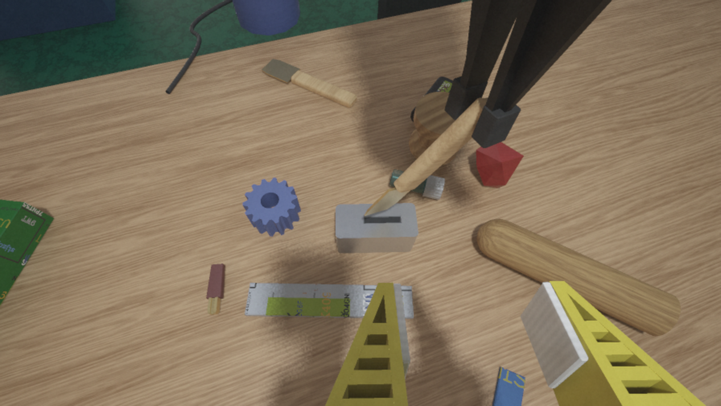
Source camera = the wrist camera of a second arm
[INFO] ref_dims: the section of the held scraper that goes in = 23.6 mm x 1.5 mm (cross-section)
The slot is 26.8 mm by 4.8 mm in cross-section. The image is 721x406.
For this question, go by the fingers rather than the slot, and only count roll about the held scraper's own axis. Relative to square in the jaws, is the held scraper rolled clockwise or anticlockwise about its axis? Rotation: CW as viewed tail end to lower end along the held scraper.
anticlockwise
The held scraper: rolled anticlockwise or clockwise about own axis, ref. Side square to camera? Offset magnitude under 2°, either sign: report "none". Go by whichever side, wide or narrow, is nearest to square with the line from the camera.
clockwise
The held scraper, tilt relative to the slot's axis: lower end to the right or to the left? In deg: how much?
left, 24°
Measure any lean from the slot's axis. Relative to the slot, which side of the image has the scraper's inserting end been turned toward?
Left
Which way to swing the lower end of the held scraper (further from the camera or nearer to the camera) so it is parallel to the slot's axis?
further
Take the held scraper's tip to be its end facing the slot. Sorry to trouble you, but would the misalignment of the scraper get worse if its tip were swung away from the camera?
No
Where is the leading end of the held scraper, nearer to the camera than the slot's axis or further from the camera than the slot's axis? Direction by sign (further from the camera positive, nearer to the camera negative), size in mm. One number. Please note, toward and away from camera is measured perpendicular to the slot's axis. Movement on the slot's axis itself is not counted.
-2
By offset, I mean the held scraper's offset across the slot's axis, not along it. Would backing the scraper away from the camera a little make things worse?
No
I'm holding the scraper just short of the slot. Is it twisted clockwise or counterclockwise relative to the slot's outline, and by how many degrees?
Counterclockwise, 26 degrees.
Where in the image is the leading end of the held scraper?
(375, 212)
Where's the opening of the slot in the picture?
(382, 219)
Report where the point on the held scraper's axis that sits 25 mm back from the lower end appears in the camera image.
(394, 194)
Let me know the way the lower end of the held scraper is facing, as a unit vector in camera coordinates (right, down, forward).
[-0.43, 0.46, 0.78]
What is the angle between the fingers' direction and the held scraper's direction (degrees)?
24°
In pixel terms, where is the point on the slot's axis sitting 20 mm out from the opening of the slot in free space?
(384, 206)
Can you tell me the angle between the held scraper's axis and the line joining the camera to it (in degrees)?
40°
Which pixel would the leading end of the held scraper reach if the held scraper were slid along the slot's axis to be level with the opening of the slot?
(374, 221)
